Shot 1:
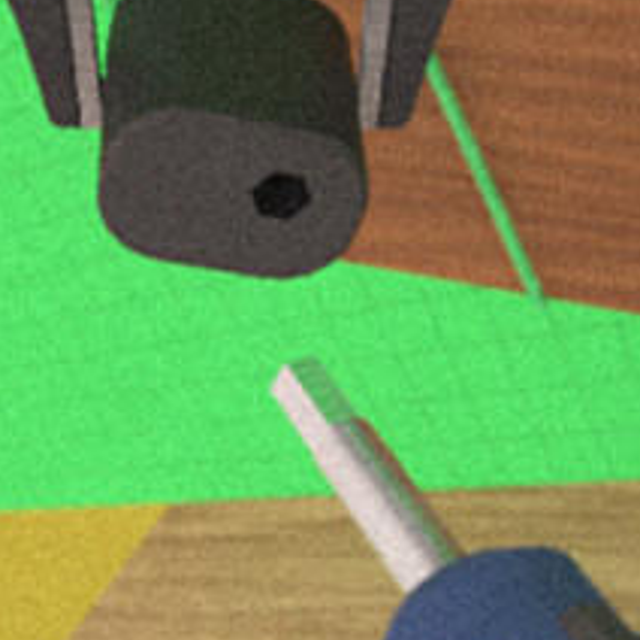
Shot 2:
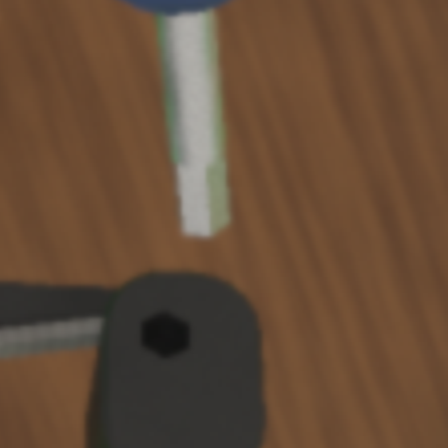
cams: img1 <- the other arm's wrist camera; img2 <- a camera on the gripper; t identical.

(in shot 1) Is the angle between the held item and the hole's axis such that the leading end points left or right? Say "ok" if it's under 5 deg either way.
left
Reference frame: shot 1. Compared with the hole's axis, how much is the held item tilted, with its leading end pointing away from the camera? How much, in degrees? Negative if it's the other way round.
5
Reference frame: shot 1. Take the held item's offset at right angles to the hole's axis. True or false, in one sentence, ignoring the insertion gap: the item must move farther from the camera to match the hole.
False, it must not move farther from the camera.
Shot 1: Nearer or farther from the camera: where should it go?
nearer
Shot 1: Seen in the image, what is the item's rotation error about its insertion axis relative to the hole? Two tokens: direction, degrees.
anticlockwise 15
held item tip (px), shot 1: (298, 377)
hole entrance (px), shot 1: (281, 196)
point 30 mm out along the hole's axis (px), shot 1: (296, 406)
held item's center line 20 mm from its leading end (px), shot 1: (395, 515)
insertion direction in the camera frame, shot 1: [-0.02, -0.82, 0.57]
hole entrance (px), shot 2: (165, 334)
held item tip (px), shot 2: (203, 222)
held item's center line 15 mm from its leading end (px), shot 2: (193, 112)
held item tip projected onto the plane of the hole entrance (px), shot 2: (175, 329)
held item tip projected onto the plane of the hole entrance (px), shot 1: (285, 206)
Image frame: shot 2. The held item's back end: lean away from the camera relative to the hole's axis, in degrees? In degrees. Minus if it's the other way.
17
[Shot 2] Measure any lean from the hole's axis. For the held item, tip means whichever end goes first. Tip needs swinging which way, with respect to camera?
Away from the camera.
